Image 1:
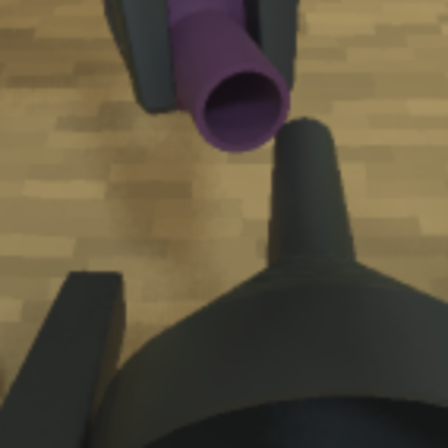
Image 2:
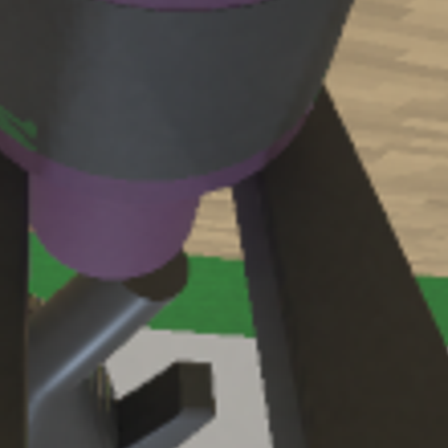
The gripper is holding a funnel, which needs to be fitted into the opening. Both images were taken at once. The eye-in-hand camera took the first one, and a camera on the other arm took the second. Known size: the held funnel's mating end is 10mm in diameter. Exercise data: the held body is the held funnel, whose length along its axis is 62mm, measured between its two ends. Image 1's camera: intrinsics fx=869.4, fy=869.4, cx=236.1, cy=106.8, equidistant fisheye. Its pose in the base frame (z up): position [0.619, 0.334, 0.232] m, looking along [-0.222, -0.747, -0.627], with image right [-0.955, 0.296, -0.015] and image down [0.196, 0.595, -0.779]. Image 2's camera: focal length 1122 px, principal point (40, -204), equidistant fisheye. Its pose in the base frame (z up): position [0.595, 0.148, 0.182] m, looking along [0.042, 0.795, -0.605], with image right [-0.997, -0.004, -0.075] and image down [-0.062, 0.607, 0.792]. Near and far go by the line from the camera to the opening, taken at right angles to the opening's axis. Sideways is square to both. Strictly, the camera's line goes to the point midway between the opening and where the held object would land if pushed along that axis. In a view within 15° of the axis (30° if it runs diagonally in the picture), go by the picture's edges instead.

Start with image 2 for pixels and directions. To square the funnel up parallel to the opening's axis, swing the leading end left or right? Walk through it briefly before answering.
Leading end at (151, 262)
30 mm back along its center line: (43, 358)
If it were straight, that would be at (125, 364)
The difference has a component of 81.1 px left
At about 8.61 px/mm, that's 81.1 / 8.61 = 9.4 mm
Its rear end leans asin(9.4 / 30) = 18° that way, so its leading end points right
Final answer: left
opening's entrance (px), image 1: (243, 108)
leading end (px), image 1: (303, 144)
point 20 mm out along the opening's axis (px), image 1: (291, 179)
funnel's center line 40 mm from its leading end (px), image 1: (316, 356)
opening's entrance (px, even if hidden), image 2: (112, 203)
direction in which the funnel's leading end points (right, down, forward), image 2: [0.34, -0.70, -0.63]
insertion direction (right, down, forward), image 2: [0.02, -0.74, -0.67]
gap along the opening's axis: 12.3 mm
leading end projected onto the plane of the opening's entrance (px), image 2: (165, 204)
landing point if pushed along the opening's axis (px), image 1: (273, 103)
